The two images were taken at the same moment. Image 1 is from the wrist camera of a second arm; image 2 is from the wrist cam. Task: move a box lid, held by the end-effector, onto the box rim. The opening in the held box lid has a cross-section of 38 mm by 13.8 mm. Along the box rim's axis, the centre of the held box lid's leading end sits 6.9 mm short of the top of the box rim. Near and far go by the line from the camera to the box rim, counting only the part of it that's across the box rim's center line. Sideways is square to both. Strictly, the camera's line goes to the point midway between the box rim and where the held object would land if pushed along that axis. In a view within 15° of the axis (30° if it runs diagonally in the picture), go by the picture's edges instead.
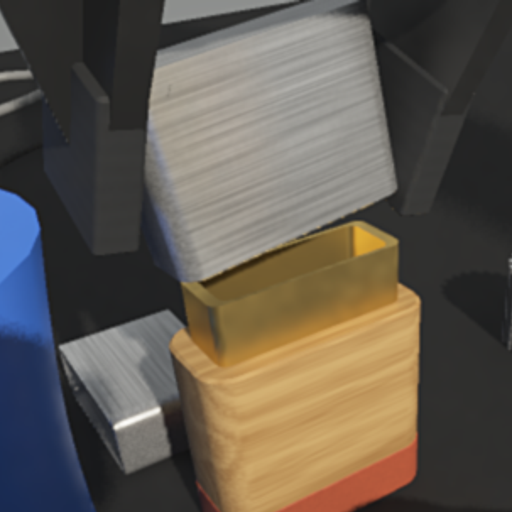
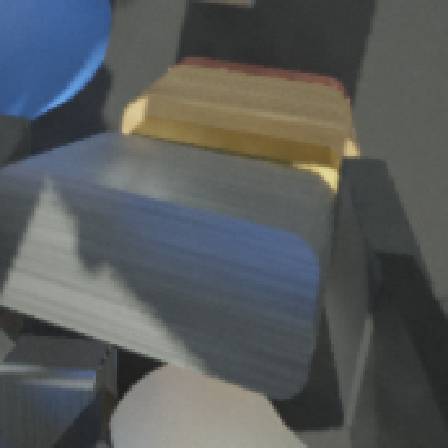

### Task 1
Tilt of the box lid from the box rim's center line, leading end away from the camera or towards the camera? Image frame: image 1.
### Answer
Towards
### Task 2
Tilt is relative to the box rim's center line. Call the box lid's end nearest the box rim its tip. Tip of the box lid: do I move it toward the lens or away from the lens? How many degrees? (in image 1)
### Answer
Away from the lens, 3°
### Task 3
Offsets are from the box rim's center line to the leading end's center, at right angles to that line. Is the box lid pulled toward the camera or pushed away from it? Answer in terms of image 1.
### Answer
pulled
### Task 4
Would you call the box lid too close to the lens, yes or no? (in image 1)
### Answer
Yes
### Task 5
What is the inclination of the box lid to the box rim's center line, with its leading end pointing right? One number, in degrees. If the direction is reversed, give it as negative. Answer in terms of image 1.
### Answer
9
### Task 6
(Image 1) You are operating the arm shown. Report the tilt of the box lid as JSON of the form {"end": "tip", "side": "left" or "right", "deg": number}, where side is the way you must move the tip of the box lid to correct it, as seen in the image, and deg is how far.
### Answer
{"end": "tip", "side": "left", "deg": 9}
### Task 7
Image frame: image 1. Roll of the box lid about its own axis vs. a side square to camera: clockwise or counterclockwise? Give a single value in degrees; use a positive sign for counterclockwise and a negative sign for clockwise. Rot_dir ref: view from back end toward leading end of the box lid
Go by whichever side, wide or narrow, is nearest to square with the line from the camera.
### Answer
25
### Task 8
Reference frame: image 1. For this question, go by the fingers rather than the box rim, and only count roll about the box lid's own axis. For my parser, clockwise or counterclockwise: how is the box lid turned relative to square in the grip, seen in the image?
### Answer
clockwise
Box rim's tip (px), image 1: (292, 260)
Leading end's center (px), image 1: (278, 225)
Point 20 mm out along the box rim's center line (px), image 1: (282, 140)
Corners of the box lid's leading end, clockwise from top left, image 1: (148, 262), (350, 174), (406, 188), (188, 288)
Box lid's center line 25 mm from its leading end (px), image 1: (235, 62)
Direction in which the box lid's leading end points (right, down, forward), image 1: [0.22, 0.81, 0.55]
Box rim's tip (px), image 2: (224, 188)
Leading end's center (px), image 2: (203, 203)
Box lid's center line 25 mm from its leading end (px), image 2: (144, 259)
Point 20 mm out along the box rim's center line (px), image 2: (201, 245)
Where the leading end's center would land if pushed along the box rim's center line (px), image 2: (211, 186)
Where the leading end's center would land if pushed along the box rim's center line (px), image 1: (282, 264)
